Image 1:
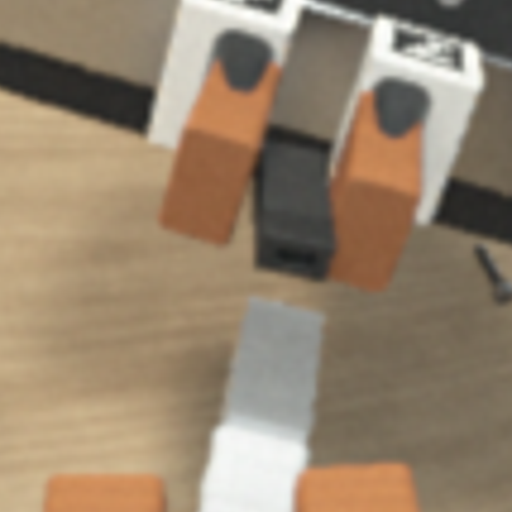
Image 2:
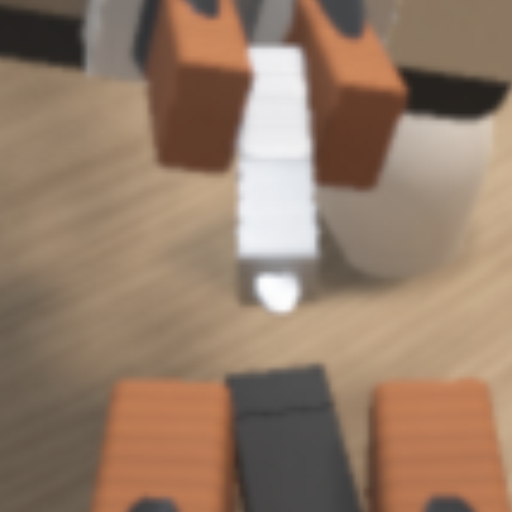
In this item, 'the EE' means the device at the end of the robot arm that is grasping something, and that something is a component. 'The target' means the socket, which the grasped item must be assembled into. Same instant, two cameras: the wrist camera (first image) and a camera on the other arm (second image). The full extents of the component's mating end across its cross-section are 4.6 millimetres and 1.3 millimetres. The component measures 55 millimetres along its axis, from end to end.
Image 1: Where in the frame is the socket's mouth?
(295, 259)
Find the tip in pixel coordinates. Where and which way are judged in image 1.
(283, 305)
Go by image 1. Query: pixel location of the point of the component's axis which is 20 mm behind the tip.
(264, 420)
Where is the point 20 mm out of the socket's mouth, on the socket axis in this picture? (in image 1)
(303, 363)
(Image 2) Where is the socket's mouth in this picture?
(274, 387)
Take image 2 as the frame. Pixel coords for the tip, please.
(278, 310)
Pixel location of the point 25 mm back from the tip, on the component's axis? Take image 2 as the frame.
(274, 173)
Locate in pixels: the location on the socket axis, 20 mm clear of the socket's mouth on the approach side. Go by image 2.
(247, 257)
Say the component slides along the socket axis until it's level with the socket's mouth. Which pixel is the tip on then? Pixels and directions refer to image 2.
(295, 382)
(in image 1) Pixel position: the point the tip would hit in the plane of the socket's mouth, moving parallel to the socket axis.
(280, 253)
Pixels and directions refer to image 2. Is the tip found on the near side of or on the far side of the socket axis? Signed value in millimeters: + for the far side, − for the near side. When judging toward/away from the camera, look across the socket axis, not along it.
-0.1
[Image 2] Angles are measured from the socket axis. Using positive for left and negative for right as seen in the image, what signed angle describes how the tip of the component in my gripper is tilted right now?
7°
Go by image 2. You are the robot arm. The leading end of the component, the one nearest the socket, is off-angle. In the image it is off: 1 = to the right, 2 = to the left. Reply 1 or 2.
2
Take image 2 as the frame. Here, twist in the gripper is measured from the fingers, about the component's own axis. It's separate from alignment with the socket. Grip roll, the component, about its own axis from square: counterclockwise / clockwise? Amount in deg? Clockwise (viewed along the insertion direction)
Unclear from this view: probably between 30° clockwise and 4° counterclockwise. A closer look or another angle would help.
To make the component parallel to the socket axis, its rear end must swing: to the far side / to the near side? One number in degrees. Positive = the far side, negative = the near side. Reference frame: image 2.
-1
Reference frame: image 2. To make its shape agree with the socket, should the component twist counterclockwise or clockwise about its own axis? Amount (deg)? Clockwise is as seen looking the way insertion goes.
Can't tell exactly from this view: probably between 23° clockwise and 11° counterclockwise. A closer look or another angle would help.
